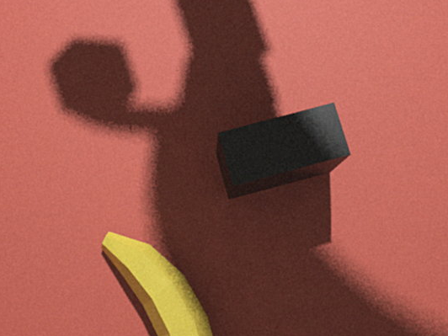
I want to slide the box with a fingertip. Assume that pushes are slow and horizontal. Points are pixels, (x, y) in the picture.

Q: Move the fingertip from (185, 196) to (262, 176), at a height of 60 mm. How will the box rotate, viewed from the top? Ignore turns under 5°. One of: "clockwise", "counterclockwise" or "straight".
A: counterclockwise
